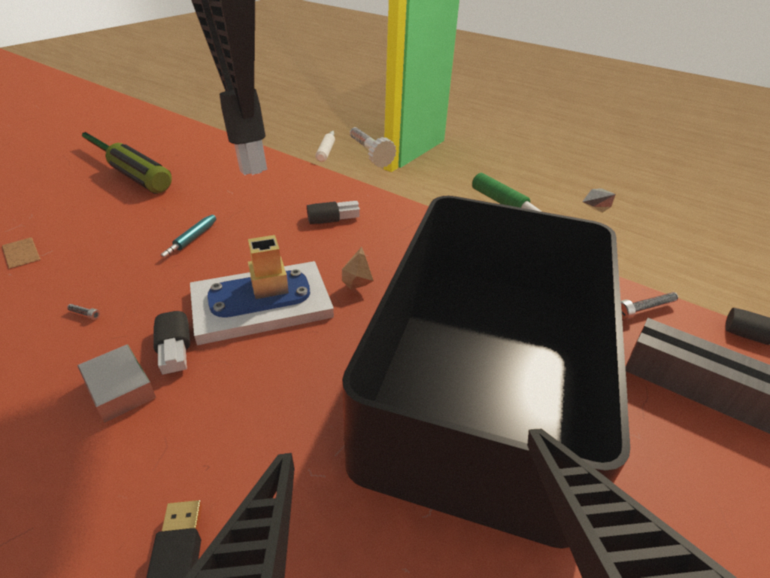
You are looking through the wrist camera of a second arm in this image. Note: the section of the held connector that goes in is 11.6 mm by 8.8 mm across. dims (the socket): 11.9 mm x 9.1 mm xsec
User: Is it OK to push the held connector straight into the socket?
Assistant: No. Swing the held connector's top 3.0° right and 7.2° toward the camera, pivoting on its tip. Turn it 10.8° clockwise, as seen from its top. Shift the held connector 0.8 mm toward the camera. Then push it straight in.
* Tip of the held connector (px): [253, 170]
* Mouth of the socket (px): [263, 243]
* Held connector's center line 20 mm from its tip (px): [245, 128]
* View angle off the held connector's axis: 71.7°
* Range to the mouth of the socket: 28.0 cm
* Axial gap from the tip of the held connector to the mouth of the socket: 41.8 mm
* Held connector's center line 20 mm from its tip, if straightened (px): [247, 130]
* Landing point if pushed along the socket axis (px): [264, 243]
